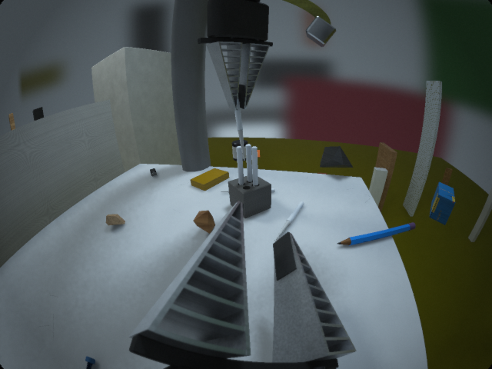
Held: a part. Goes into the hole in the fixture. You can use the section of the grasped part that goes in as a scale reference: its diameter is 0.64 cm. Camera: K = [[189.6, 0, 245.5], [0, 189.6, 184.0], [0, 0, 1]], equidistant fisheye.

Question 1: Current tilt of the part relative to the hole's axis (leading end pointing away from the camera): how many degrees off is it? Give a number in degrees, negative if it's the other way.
-12
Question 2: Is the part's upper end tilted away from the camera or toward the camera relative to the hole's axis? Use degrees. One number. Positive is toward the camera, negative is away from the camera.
-12
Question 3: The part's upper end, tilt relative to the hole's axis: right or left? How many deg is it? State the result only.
left, 4 degrees
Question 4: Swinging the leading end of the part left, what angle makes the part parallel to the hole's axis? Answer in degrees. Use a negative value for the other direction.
4
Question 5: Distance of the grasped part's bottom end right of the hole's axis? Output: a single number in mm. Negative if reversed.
-1.2
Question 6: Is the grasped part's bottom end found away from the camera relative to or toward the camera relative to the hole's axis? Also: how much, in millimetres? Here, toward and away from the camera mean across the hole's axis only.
Unclear from this view: somewhere between 7.0 mm toward and 6.0 mm away. A closer look or another angle would help.
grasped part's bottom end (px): (244, 160)
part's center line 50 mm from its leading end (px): (239, 122)
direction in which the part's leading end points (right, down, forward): [0.13, 0.96, 0.25]
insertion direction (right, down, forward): [0.05, 0.89, 0.45]
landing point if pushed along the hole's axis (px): (245, 186)
